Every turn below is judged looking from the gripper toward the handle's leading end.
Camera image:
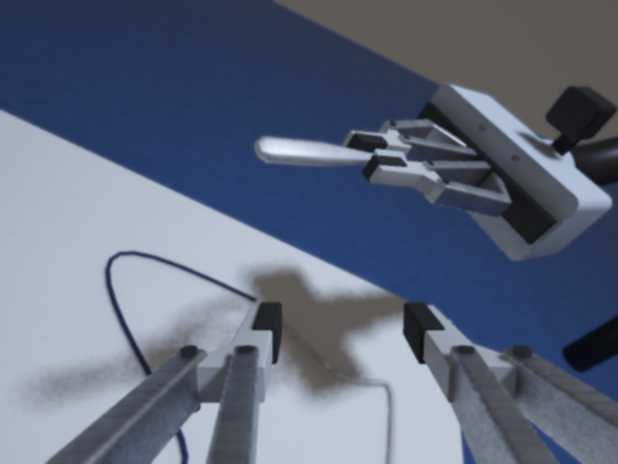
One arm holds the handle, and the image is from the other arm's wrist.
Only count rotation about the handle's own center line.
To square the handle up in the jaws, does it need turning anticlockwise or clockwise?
Clockwise
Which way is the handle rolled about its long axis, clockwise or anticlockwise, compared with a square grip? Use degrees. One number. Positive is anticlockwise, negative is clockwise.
19
